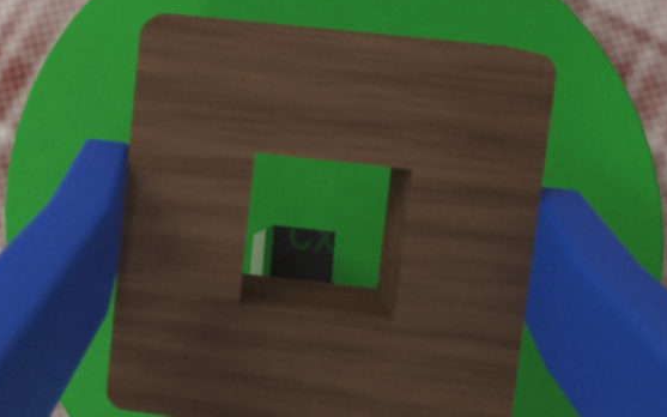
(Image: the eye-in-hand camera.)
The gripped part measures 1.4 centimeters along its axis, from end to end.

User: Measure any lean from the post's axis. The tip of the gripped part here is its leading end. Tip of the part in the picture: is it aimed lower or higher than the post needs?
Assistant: higher

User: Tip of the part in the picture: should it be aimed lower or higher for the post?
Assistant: lower

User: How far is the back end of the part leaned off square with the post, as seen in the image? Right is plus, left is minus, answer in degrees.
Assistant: -3°

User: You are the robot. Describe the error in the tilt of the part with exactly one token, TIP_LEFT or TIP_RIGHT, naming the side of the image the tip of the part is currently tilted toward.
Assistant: TIP_RIGHT

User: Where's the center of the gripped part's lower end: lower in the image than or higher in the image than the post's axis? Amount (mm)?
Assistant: 7 mm higher

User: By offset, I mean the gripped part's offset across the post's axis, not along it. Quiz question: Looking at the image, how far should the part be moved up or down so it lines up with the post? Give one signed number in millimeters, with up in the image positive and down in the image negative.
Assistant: -7 mm

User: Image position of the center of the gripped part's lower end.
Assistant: [314, 212]

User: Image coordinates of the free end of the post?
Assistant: [302, 259]

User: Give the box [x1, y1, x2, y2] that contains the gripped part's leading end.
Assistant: [114, 11, 525, 412]

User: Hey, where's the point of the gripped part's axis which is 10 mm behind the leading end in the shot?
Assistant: [321, 229]

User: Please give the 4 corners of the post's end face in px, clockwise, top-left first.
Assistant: [273, 224], [335, 231], [331, 294], [268, 287]

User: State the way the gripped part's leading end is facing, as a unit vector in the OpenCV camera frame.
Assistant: [0.07, -0.08, 0.99]

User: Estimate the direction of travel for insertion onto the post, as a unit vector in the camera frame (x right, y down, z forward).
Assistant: [0.03, 0.22, 0.98]

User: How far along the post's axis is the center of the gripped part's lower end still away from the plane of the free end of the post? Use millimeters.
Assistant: Unclear from nearly end-on: probably 5 to 22 mm. A side view would settle it.

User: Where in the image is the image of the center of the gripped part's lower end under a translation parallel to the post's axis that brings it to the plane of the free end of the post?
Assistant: [304, 216]
